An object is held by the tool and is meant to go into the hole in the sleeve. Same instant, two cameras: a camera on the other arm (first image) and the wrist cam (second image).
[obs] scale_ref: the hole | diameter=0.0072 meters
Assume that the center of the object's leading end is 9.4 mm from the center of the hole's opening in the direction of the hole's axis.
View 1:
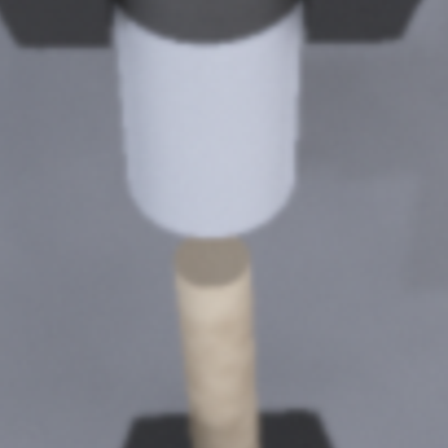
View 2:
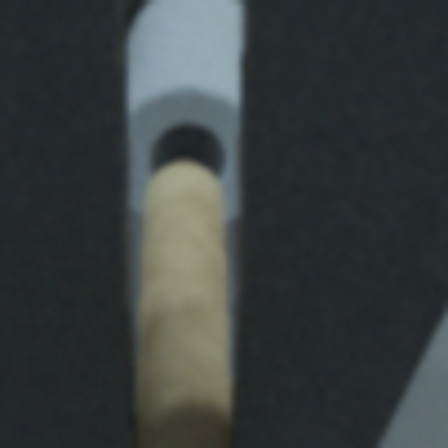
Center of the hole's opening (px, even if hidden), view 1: [210, 177]
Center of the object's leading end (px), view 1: [211, 258]
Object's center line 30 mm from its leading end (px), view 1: [225, 440]
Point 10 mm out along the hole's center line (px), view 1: [212, 250]
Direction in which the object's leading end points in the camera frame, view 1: [-0.06, -0.68, -0.73]
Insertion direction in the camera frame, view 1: [-0.02, -0.67, -0.74]
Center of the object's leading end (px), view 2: [183, 200]
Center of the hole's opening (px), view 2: [188, 162]
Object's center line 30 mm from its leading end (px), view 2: [183, 406]
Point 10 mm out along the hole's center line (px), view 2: [184, 219]
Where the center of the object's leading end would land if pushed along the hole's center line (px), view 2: [187, 147]
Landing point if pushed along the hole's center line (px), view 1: [210, 189]

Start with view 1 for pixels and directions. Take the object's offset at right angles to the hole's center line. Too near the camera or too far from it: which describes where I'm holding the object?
Too near the camera.

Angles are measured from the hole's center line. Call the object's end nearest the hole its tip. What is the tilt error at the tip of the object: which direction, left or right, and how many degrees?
Left, 2°

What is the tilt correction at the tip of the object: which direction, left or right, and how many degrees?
Right, 2°

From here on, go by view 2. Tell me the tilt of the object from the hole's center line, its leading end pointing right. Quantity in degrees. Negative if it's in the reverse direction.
-2

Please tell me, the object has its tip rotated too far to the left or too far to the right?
Too far to the left.

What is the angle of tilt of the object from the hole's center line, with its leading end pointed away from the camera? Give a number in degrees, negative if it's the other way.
1

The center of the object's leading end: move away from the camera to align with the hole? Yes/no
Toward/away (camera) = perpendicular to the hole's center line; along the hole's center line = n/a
Yes
